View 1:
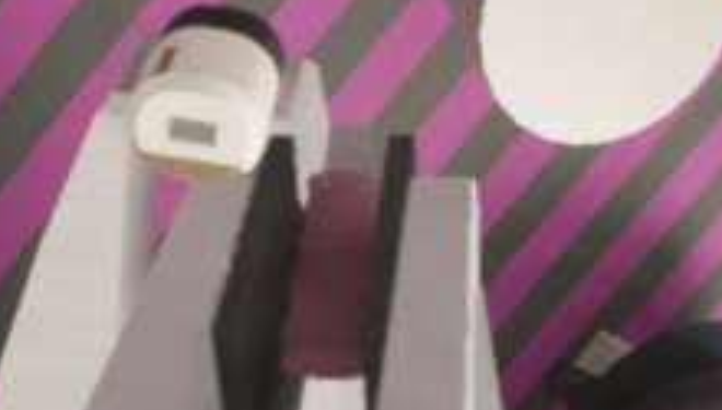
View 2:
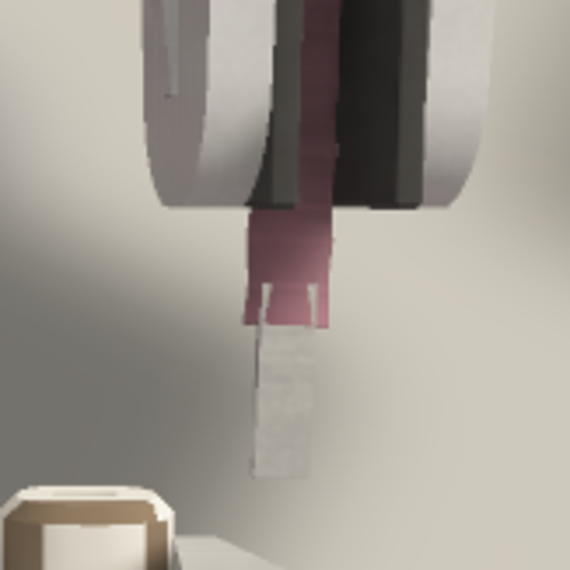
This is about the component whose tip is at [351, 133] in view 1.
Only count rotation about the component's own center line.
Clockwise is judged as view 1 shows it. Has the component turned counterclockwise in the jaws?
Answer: No
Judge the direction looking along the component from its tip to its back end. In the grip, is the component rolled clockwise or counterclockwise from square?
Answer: Counterclockwise
